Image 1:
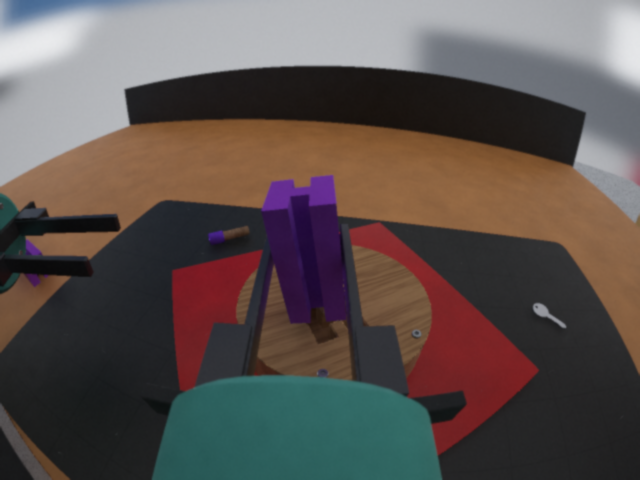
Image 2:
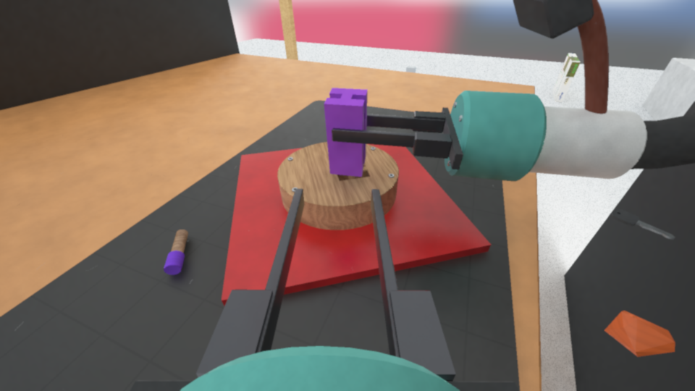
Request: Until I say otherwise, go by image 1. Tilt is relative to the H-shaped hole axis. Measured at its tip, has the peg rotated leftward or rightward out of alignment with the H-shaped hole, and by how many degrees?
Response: Rightward, 7°

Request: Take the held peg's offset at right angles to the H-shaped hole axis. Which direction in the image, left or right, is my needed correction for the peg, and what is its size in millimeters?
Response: Right, 9 mm

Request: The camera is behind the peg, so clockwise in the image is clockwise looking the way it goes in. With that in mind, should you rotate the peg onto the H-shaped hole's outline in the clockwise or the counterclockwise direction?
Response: Rotate it in the counterclockwise direction.

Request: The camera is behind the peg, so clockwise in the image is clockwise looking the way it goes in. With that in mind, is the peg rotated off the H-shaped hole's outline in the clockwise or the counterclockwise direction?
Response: It's rotated off in the clockwise direction.

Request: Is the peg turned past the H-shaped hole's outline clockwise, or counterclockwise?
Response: clockwise

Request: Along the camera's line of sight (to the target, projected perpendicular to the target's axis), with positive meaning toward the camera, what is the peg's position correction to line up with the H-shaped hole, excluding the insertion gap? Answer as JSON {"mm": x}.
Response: {"mm": 2}

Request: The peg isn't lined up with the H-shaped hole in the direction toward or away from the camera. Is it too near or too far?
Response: Too far

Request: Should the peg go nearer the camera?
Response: Yes
